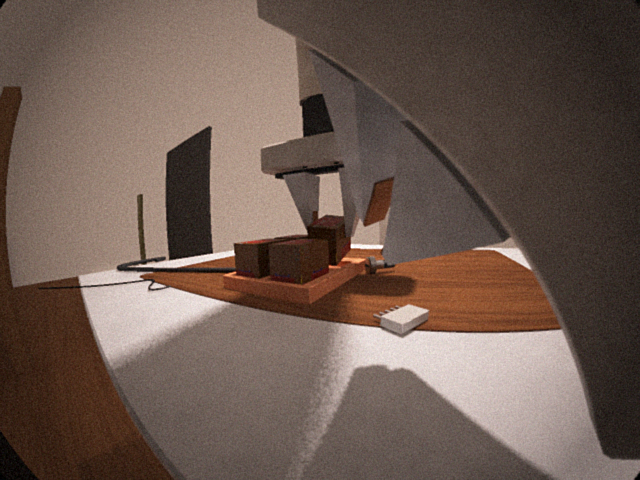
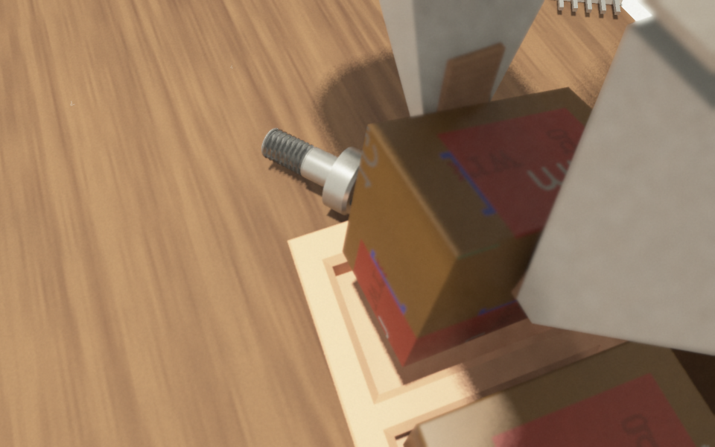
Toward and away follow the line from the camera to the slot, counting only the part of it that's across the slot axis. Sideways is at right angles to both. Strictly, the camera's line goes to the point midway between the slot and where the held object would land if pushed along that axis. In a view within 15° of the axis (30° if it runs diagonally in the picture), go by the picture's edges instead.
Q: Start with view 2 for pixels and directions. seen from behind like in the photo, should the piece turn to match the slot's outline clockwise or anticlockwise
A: clockwise
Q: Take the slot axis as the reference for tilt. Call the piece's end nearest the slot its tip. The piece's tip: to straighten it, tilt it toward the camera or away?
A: Away, by 15°.
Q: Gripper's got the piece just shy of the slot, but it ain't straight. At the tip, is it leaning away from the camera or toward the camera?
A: Toward
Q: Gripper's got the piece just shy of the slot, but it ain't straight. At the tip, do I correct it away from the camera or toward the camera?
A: Away
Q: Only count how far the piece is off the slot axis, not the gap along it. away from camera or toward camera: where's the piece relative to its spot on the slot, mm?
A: away from camera, 0.8 mm
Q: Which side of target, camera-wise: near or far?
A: Far.
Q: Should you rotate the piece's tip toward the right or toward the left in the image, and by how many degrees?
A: Toward the right, 3°
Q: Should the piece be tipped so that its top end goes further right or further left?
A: left
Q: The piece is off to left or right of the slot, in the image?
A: Right
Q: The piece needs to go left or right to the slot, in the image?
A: Left
